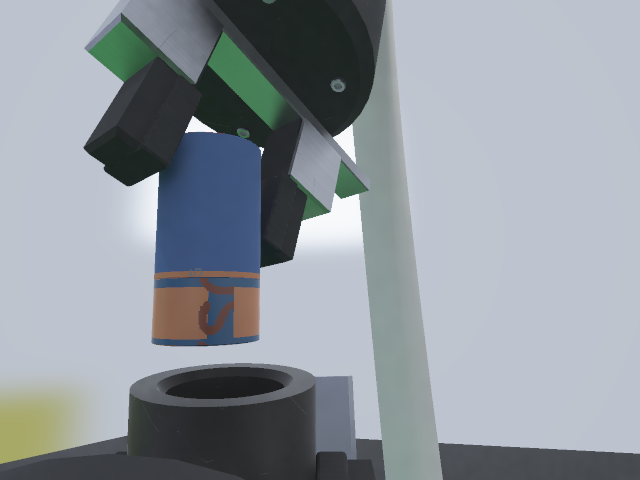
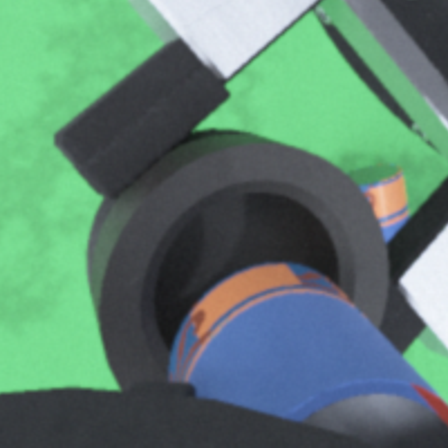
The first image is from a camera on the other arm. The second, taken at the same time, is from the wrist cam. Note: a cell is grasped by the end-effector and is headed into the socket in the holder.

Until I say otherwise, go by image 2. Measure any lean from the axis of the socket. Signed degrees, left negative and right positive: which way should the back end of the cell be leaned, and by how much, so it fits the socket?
+2°
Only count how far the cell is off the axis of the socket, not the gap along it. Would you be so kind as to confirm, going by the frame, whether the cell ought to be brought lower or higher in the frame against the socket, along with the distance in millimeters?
Higher, 7.7 mm
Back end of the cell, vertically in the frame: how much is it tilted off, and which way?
2°, down
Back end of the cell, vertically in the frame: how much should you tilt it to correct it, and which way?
2°, up
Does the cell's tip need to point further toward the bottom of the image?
Yes
